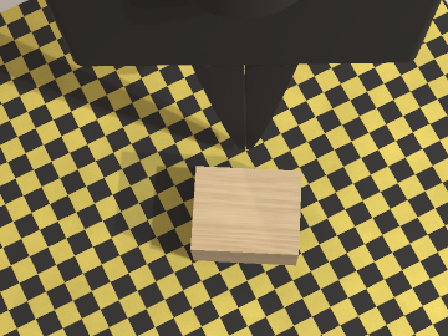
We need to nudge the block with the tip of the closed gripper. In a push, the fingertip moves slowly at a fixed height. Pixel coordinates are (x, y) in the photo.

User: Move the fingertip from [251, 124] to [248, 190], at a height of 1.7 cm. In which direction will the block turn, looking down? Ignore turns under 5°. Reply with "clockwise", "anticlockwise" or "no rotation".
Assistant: no rotation

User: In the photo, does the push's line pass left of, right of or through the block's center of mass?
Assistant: Through it

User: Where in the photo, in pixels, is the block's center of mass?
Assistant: [246, 216]

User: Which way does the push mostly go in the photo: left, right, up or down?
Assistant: down
